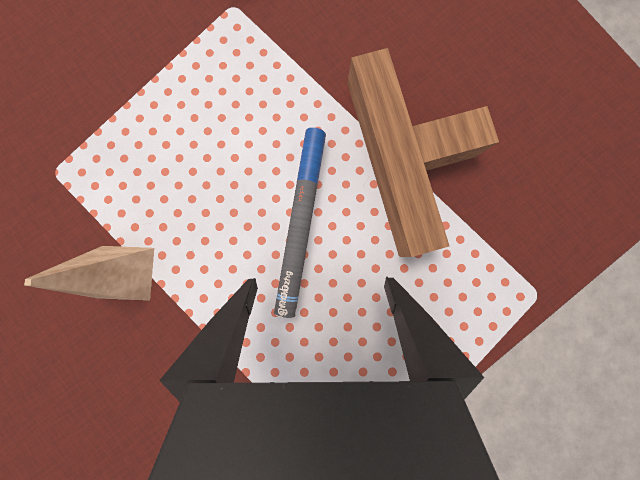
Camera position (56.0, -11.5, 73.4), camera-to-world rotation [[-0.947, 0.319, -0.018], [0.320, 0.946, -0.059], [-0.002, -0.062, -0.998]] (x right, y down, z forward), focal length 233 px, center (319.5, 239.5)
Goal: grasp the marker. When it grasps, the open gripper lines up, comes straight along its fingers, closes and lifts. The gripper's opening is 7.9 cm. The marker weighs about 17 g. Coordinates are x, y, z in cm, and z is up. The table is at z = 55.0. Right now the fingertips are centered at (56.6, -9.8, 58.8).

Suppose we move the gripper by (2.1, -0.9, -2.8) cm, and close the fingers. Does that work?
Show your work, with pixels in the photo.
Open fingertips: (235, 275) and (342, 274)
Their height above the table: 1.0 cm
Way in: clear.
The fingers overlap it by 1.1 cm from their tips.
Width at the pads: 1.6 cm
Once gripped, the pads press on it about 15° from head-on.
Weight: about 17 g
Center of mass: (300, 221)
The pads can hold that.
Answer: Yes.

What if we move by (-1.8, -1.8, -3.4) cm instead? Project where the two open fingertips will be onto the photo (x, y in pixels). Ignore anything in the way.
(284, 247) and (387, 246)
